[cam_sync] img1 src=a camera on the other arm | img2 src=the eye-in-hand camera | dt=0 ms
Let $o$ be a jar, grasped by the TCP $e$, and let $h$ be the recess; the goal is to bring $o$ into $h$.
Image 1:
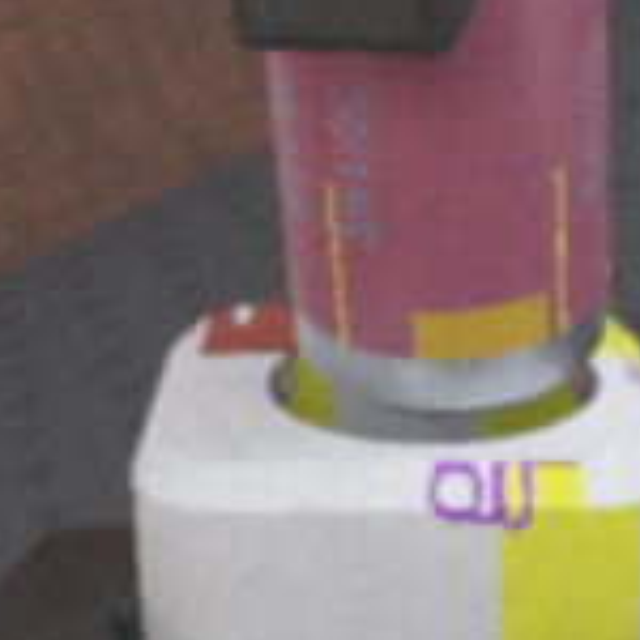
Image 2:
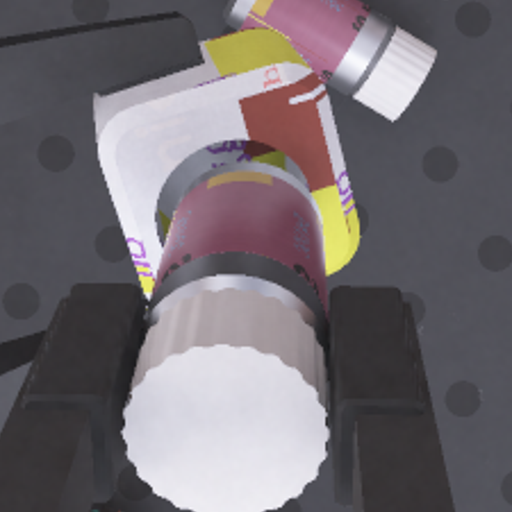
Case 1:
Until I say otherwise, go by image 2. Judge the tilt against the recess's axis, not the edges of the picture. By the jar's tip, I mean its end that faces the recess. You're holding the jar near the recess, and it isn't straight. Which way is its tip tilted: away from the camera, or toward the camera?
away

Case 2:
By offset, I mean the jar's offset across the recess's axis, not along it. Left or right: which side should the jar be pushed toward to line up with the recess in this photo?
left

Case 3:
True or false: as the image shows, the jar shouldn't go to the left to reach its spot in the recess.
False

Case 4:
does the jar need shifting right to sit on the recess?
no

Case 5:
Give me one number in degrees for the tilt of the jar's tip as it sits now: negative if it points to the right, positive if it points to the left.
-12°

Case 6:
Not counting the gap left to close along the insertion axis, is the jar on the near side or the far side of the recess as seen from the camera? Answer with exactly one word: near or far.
far

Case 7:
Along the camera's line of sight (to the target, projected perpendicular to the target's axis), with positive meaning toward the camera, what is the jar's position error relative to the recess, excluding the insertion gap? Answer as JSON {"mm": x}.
{"mm": -1.7}
